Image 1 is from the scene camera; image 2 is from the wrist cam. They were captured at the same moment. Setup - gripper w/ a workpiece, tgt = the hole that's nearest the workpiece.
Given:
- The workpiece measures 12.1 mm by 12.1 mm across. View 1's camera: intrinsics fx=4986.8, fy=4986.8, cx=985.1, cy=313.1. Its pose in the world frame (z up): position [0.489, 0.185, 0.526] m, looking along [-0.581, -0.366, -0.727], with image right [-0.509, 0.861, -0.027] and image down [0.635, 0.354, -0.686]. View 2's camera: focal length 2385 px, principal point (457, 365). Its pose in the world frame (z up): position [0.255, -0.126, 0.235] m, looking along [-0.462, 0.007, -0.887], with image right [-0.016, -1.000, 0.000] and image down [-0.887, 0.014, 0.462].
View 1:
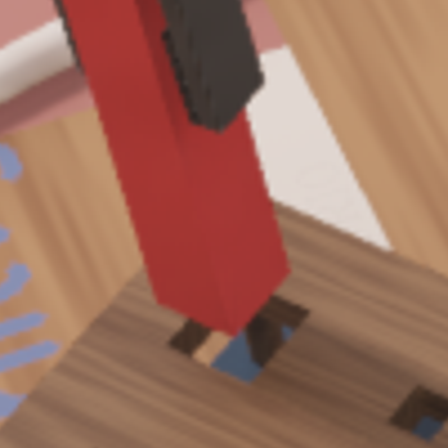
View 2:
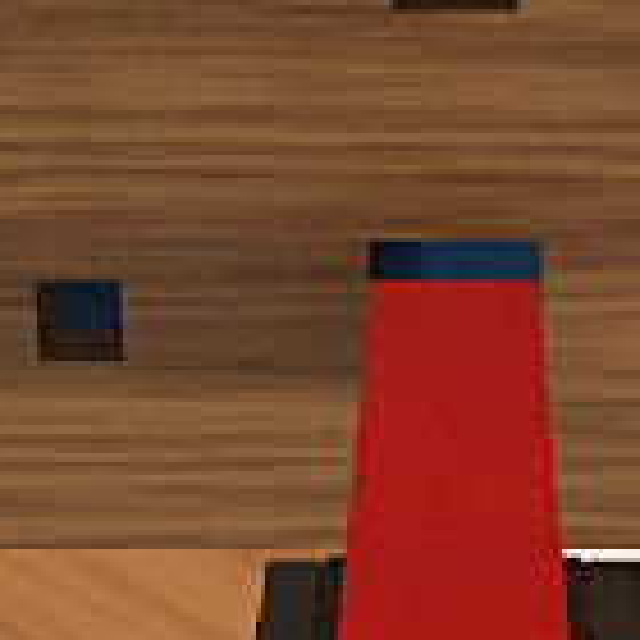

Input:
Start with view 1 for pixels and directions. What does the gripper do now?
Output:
It's lined up and straight, so guide it straight in.
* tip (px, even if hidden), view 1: (224, 290)
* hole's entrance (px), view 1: (238, 328)
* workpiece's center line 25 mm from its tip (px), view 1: (186, 158)
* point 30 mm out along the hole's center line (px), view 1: (192, 173)
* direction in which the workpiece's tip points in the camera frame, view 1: [0.07, 0.63, 0.77]
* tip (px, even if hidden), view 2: (454, 355)
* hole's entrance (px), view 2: (454, 321)
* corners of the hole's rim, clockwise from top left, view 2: (367, 239), (542, 239), (540, 400), (369, 400)
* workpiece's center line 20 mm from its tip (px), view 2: (454, 472)
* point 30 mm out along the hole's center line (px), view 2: (454, 490)
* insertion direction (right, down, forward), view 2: [0.00, -0.38, 0.92]
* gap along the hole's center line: 8 mm
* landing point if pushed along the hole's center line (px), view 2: (454, 315)
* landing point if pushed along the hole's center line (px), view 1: (236, 330)
